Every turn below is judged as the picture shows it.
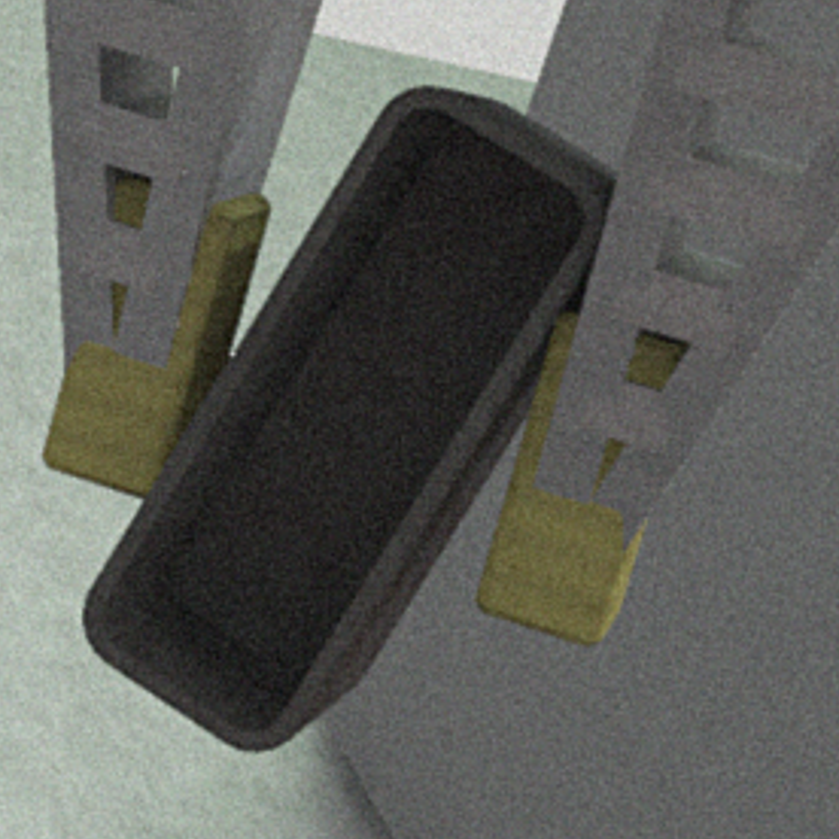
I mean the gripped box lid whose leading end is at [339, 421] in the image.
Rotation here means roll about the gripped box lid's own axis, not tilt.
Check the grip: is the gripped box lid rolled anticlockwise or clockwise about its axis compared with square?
Clockwise
